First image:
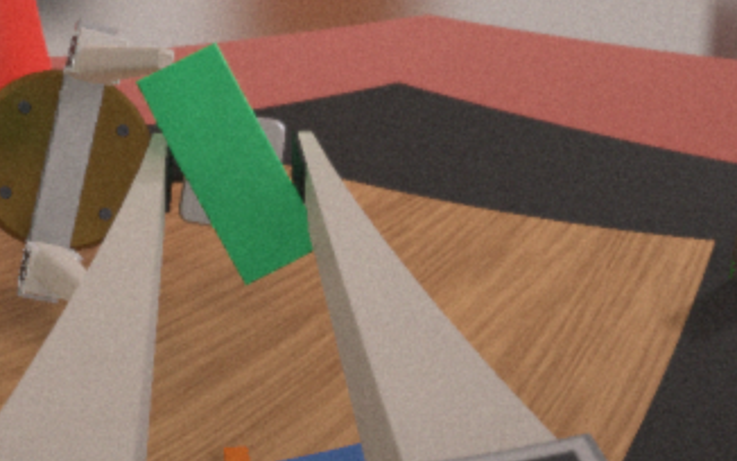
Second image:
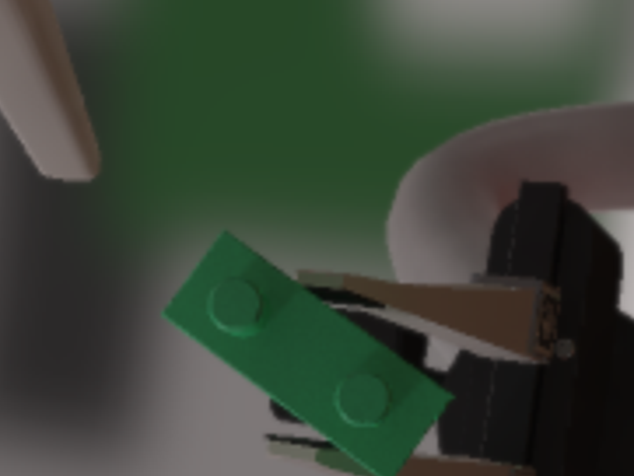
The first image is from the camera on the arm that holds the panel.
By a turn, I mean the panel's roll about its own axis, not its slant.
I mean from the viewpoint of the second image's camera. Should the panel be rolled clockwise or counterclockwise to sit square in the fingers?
Counterclockwise

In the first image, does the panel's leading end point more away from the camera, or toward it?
Away

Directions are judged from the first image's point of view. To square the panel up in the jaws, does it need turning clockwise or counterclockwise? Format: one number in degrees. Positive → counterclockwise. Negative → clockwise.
-28

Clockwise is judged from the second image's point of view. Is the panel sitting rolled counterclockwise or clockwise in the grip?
Clockwise
